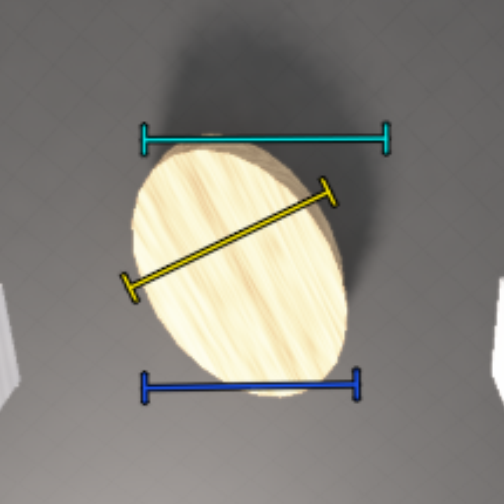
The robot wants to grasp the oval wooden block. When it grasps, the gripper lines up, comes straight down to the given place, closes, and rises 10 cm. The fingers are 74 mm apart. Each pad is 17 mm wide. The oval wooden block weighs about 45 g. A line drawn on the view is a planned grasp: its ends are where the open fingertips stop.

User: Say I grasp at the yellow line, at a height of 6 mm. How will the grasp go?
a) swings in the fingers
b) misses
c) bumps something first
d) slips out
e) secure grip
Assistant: e
